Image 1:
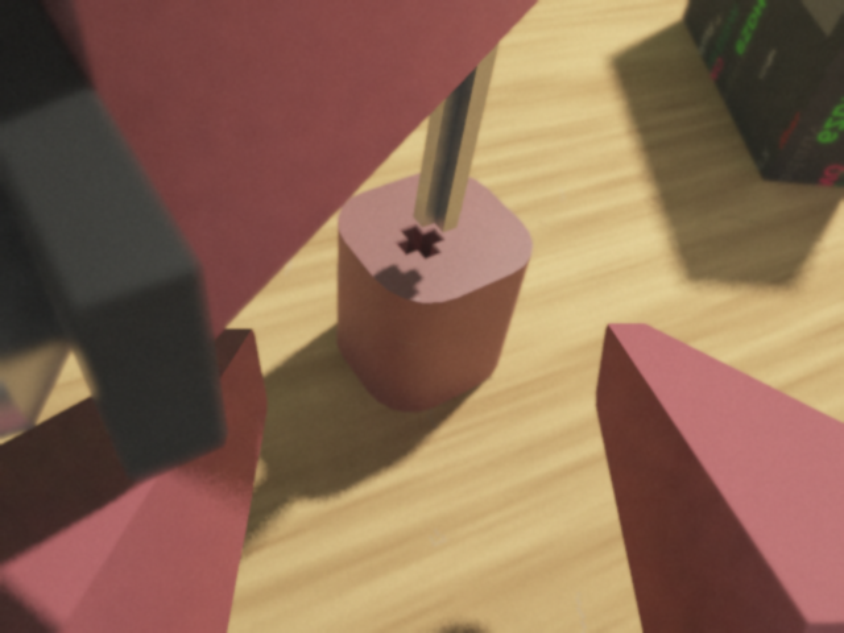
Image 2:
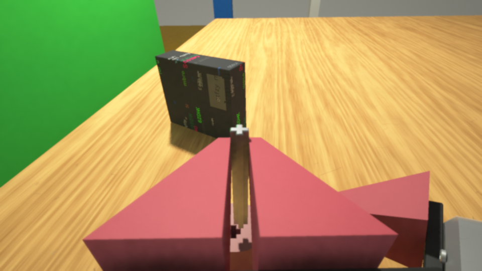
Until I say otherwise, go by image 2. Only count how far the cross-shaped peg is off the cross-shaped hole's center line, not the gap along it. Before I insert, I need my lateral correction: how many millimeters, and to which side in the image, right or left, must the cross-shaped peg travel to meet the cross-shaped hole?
4.6 mm, left

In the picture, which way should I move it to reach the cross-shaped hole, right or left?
left

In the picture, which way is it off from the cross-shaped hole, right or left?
right

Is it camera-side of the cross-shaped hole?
Yes.
